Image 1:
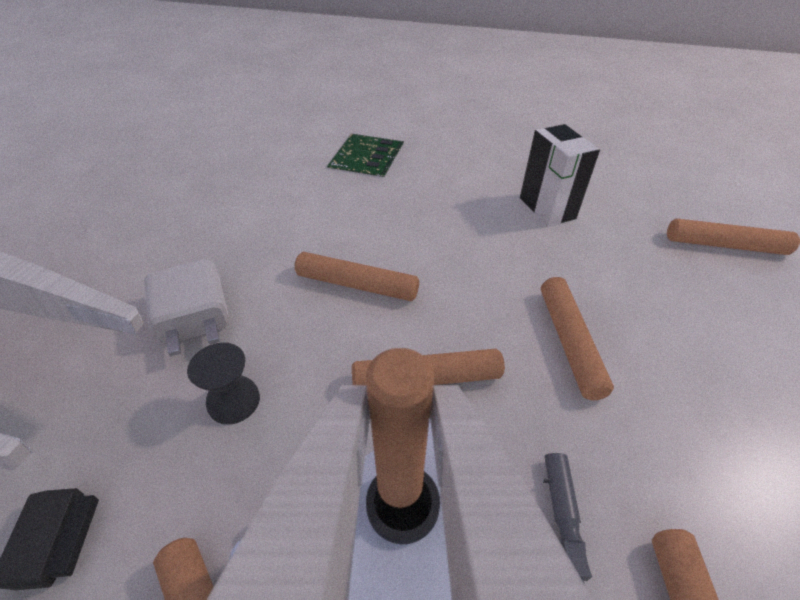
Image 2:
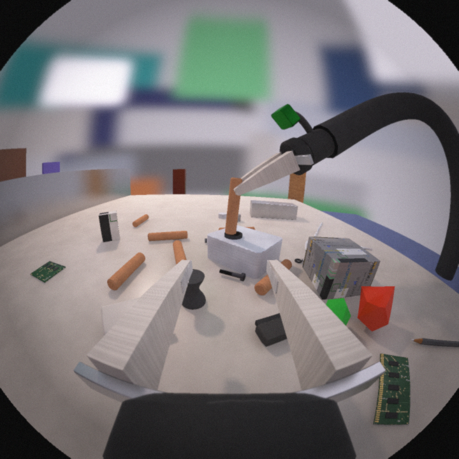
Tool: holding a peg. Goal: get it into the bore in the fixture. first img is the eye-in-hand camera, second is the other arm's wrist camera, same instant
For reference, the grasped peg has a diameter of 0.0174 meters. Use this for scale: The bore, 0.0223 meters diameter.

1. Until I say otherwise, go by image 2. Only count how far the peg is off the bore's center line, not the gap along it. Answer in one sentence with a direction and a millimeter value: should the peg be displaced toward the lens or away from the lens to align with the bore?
It should be displaced 2.6 mm away from the lens.

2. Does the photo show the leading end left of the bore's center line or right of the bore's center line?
Left

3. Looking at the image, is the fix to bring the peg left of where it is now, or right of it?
The fix is to bring it right.

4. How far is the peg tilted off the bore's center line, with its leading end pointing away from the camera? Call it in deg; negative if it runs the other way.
-0.7

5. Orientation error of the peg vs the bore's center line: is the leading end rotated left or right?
Left

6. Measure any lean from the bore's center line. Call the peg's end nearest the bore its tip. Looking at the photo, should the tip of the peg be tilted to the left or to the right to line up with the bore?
To the right.
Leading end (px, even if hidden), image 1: [400, 485]
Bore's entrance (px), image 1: [403, 500]
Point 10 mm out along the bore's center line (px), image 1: [403, 489]
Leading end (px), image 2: [230, 233]
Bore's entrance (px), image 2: [233, 233]
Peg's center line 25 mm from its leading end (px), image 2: [232, 218]
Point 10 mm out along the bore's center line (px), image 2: [233, 227]
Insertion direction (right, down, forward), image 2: [-0.04, 0.95, 0.31]
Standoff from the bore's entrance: 0.6 mm
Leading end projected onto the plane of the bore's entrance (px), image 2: [230, 233]
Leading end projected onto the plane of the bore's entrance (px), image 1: [399, 486]

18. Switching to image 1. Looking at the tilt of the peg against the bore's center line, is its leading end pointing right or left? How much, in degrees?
0.2° right

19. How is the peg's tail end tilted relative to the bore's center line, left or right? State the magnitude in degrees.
0.2° left
